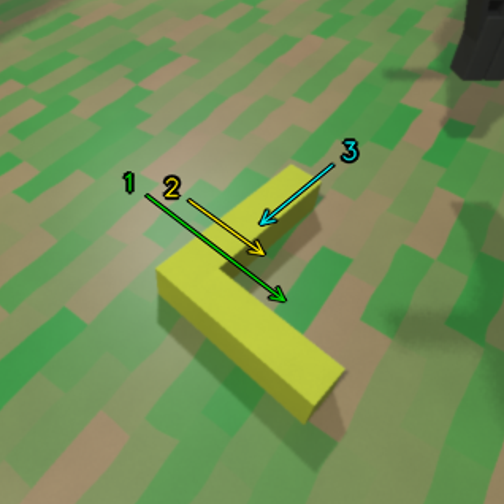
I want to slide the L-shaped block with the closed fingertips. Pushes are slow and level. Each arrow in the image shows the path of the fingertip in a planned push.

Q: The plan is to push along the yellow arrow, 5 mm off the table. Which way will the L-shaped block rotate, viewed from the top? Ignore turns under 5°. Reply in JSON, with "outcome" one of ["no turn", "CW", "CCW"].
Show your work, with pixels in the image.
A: The push goes from (189, 200) to (262, 253).
In the image, it goes mostly right.
The center of mass is at (248, 273).
The push's line passes above the center of mass.
Pushing right, above the center of mass, turns it clockwise.
Answer: {"outcome": "CW"}
